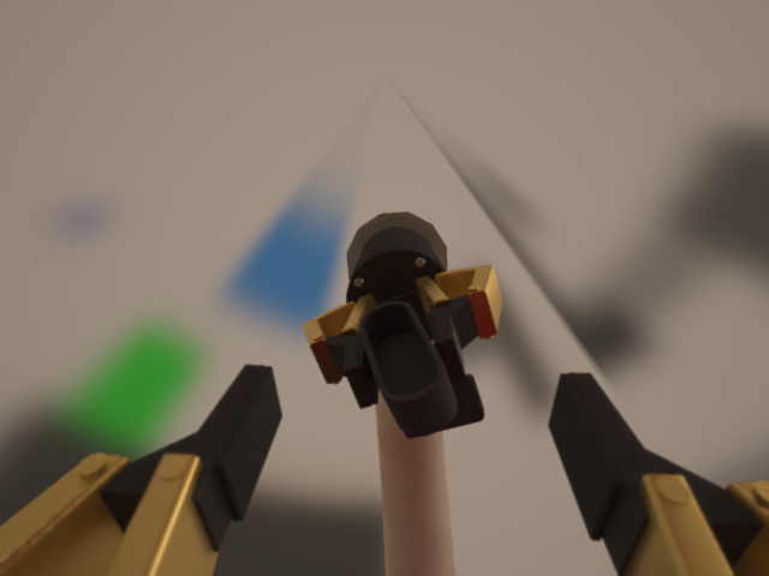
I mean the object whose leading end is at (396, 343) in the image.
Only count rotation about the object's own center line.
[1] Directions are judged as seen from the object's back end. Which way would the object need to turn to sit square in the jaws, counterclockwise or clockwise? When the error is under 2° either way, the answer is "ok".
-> counterclockwise
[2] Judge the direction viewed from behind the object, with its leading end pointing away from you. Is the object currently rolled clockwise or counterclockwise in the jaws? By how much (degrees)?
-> clockwise, 10.3°
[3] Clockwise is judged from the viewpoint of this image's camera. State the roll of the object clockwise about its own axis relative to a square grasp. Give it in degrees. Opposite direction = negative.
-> -10.3
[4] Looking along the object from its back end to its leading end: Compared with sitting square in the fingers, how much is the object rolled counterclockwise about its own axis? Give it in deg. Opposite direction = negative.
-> -10.3
